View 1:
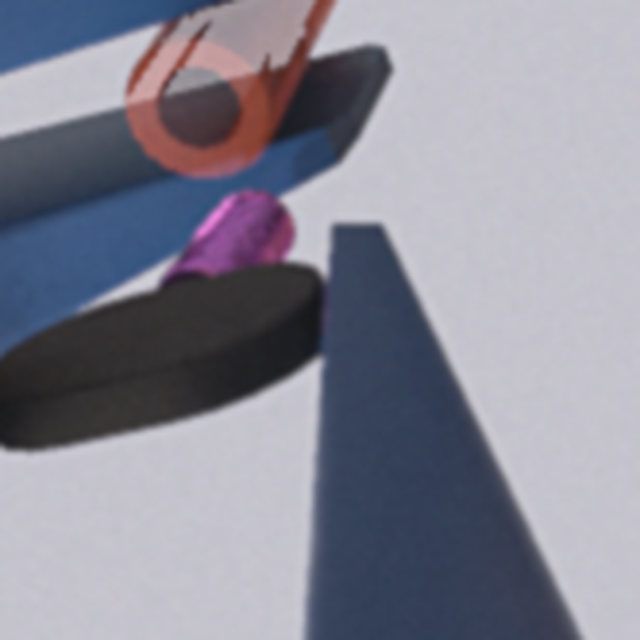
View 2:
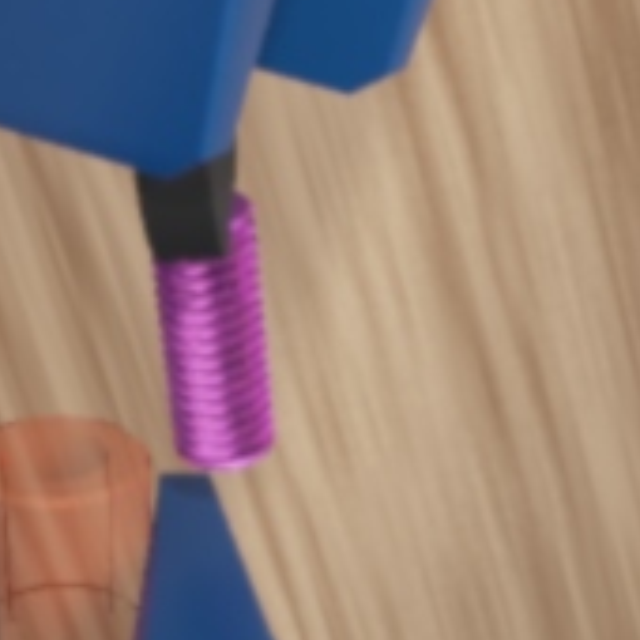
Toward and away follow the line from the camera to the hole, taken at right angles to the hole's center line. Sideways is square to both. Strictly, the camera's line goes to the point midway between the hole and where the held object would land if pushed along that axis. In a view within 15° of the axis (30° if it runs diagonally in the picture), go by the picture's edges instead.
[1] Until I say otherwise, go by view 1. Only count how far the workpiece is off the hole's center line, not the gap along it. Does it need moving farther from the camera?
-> No.

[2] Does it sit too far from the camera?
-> Yes.

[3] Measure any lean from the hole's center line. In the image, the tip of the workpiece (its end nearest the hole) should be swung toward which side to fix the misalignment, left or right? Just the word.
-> left

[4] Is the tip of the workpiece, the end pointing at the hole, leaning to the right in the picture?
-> Yes

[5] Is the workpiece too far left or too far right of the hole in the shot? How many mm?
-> Right, 7.7 mm

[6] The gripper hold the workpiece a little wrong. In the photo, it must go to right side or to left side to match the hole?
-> Left side

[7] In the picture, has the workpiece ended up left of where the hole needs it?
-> No
